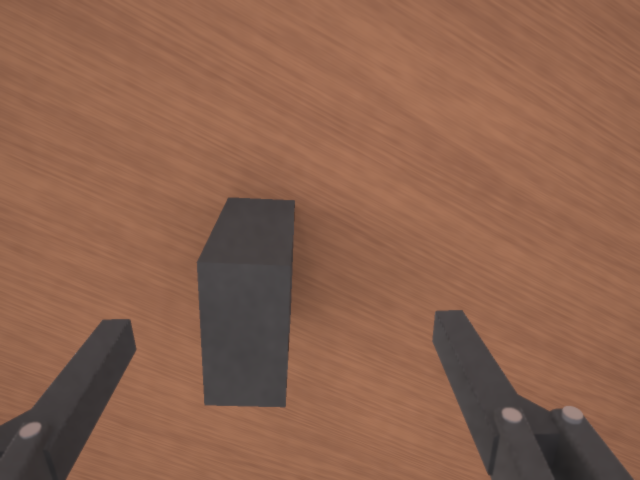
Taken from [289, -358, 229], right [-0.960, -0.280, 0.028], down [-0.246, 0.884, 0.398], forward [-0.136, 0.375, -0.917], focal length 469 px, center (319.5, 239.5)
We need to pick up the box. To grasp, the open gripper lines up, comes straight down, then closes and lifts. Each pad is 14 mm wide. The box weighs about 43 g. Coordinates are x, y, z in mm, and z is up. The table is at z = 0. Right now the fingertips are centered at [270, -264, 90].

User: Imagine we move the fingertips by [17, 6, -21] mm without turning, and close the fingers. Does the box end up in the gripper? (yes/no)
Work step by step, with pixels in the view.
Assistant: Open fingertips: [105, 305] and [374, 298]
Their height above the table: 69 mm
Way in: clear.
The fingers overlap it by 7 mm from their tips.
Width at the pads: 34 mm
Once gripped, the pads press on it head-on.
Weight: about 43 g
Center of mass: [254, 292], 13 mm horizontally from the middle of where it's gripped
The pads can hold that.
Answer: yes
